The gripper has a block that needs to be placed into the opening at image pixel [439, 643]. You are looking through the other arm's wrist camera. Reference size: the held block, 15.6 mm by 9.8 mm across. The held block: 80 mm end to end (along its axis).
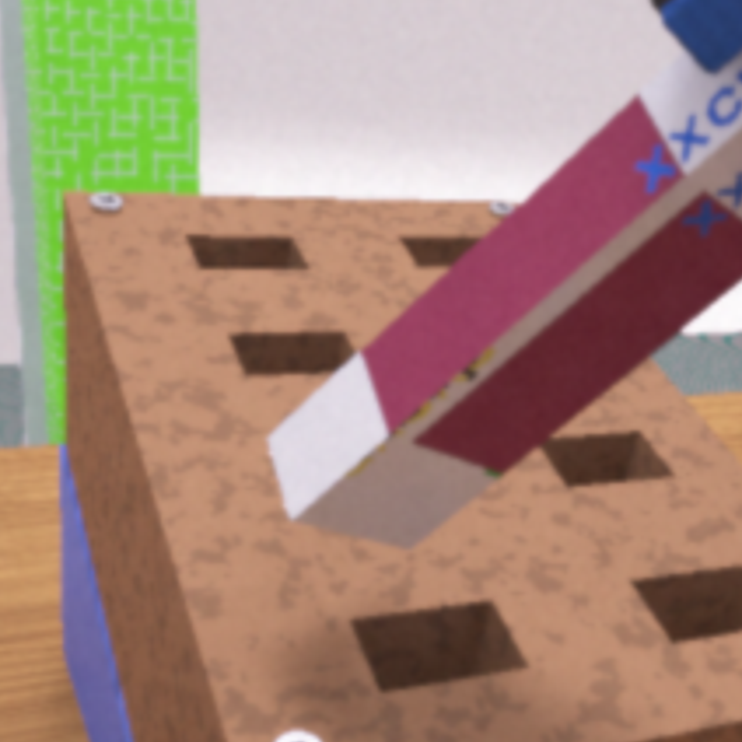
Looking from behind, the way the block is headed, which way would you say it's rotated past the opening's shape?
Counterclockwise.

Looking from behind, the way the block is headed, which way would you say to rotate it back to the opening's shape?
Clockwise.

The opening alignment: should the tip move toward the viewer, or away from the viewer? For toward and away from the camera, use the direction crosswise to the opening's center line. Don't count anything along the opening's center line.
Toward

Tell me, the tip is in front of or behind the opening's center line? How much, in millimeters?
Behind, 3 mm

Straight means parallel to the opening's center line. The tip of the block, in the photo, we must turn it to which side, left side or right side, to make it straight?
right

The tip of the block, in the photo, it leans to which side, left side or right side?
left
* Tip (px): x=337, y=498
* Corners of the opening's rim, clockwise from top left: x=348, y=619, x=492, y=599, x=529, y=667, x=380, y=693
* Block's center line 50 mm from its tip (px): x=729, y=160
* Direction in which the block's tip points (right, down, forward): [-0.71, 0.56, 0.42]
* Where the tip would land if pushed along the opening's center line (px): x=321, y=601
